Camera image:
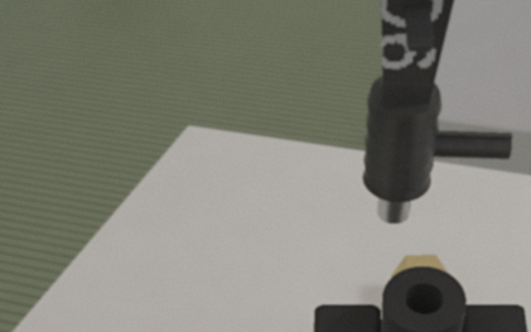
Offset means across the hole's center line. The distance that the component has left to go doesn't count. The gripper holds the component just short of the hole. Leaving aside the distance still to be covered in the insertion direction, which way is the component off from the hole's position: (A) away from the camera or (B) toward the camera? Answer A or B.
A
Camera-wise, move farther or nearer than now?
Nearer
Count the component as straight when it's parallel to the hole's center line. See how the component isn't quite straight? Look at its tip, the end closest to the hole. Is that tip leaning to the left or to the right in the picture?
Left
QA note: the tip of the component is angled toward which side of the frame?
Left
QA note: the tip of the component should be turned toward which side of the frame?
Right
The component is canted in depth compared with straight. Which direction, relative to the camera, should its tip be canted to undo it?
Away from the camera
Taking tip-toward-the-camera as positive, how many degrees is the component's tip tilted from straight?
3 degrees
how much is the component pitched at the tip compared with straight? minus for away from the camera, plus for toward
+3°
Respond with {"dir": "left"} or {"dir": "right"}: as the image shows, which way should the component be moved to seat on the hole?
{"dir": "right"}
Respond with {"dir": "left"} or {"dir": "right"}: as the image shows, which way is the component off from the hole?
{"dir": "left"}
